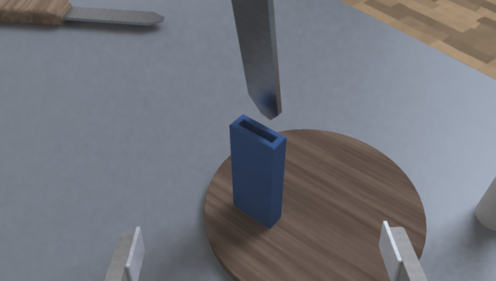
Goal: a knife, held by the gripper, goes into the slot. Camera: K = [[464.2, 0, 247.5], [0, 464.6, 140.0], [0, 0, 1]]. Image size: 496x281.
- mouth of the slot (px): [257, 130]
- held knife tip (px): [266, 116]
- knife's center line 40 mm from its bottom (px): [255, 34]
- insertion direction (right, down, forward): [0.01, 0.70, 0.71]
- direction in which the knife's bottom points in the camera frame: [0.10, 0.48, 0.87]
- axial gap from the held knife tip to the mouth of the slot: 1.2 mm
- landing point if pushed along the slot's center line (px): [266, 118]
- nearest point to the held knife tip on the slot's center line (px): [257, 127]
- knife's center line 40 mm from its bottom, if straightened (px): [269, 8]
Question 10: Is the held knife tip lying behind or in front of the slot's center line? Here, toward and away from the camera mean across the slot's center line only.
behind
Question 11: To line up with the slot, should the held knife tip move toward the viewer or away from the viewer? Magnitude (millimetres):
toward, 5.8 mm
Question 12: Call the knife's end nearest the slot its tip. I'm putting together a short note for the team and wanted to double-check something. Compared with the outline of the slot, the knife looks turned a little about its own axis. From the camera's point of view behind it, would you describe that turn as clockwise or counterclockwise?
Clockwise
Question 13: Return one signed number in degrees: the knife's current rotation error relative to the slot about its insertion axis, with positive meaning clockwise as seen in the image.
5.6
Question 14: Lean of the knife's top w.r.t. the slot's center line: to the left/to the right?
left
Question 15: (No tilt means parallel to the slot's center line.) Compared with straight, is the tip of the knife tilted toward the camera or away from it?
The tip is tilted 15.6° away from the camera.
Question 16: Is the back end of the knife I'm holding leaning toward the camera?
Yes.
